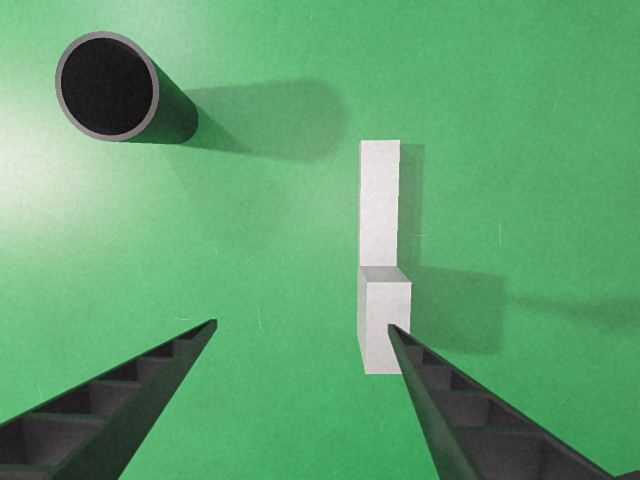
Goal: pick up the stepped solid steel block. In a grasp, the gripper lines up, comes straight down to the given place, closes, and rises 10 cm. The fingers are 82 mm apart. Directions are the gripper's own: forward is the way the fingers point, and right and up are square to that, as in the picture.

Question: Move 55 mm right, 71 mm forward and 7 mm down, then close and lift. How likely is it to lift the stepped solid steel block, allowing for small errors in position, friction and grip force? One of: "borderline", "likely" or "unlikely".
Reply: borderline

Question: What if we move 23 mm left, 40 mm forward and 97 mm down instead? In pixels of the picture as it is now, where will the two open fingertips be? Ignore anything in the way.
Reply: (204, 442) and (332, 446)

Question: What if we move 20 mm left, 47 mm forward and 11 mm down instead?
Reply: (210, 309) and (341, 312)

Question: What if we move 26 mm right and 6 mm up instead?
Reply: (271, 314) and (443, 318)

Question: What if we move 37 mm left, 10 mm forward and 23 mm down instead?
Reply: (154, 355) and (311, 360)
